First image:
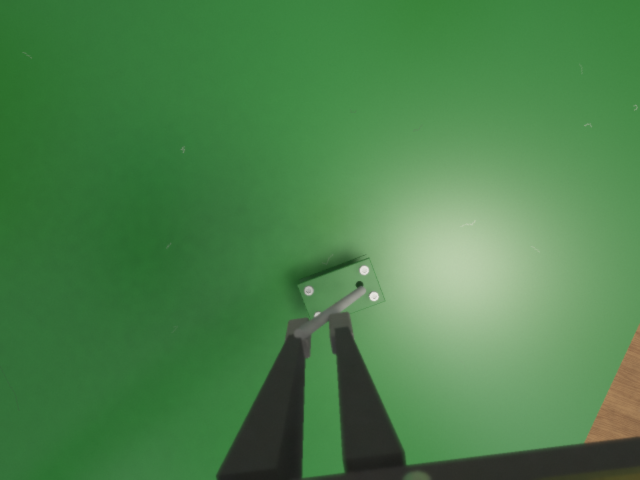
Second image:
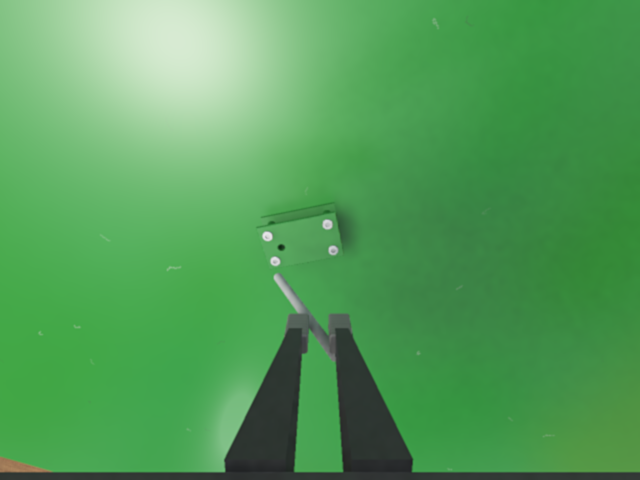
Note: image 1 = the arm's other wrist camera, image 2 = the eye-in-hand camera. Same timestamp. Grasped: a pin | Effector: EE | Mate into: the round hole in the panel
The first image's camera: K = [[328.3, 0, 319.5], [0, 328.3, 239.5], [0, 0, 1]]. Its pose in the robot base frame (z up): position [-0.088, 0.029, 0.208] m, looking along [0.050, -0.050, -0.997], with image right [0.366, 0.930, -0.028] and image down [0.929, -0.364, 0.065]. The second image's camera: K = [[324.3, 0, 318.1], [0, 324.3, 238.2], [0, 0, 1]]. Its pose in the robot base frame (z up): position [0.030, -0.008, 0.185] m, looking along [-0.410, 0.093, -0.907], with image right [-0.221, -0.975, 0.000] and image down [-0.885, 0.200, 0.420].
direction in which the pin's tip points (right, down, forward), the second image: [-0.45, -0.38, 0.81]
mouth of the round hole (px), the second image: [281, 247]
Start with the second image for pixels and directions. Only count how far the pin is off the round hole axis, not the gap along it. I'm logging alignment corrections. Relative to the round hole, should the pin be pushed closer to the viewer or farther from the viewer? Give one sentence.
It should be pushed closer to the viewer.
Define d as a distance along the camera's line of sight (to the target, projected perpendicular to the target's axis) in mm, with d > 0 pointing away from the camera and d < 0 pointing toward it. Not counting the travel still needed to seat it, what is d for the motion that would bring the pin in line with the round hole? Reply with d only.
-2.6
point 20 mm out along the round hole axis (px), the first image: [363, 292]
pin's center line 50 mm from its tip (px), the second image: [324, 339]
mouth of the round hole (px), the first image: [359, 284]
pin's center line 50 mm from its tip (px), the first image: [312, 325]
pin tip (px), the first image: [361, 290]
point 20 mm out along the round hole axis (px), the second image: [277, 264]
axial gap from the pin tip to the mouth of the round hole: 27.1 mm
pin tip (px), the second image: [277, 276]
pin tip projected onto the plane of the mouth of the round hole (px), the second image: [283, 252]
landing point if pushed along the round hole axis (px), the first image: [357, 280]
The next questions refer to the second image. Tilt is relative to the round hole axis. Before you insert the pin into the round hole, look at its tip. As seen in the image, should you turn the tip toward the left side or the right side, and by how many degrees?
The right side, 26 degrees
